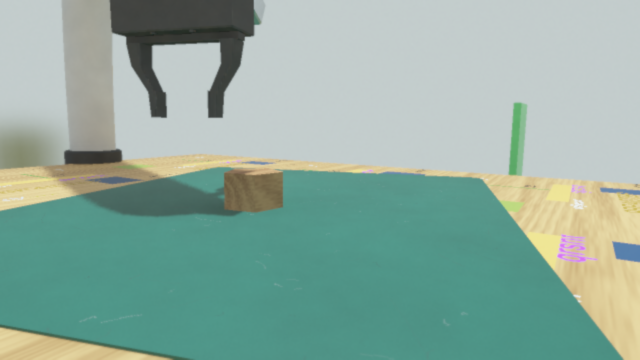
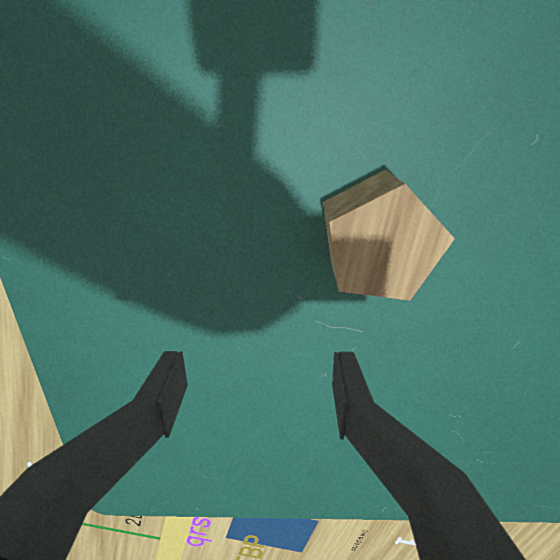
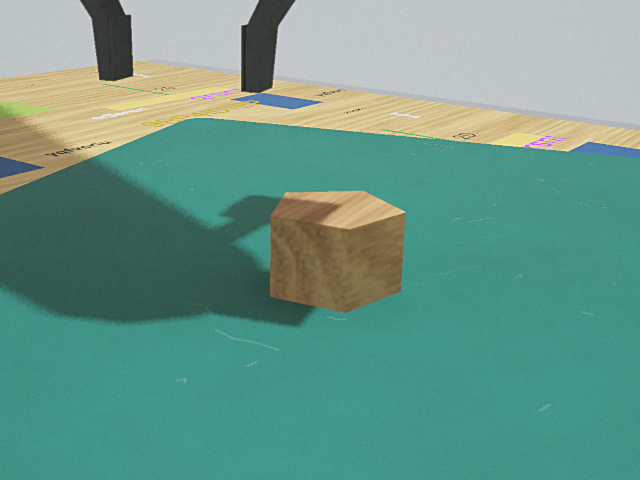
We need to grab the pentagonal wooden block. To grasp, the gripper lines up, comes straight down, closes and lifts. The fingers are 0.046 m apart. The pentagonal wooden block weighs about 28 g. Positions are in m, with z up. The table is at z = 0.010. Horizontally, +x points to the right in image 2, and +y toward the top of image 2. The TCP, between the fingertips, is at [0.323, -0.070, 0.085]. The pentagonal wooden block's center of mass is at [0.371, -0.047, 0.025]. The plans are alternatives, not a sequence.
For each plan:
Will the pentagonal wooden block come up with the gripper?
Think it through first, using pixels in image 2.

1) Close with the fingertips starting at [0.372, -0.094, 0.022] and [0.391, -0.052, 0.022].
Open fingertips: [368, 324] and [422, 243]
Their height above the table: 0.012 m
Way in: a finger hits the pentagonal wooden block at [424, 251].
Answer: No

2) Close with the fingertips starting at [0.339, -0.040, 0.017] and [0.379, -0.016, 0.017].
Open fingertips: [305, 214] and [403, 158]
Their height above the table: 0.007 m
Way in: clear.
The fingers overlap it by 0.023 m from their tips.
Width at the pads: 0.032 m
Once gripped, the pads press on it about 20° from head-on.
Weight: about 28 g
Center of mass: [378, 236], 0.020 m horizontally from the middle of where it's gripped
The pads can hold that.
Answer: Yes
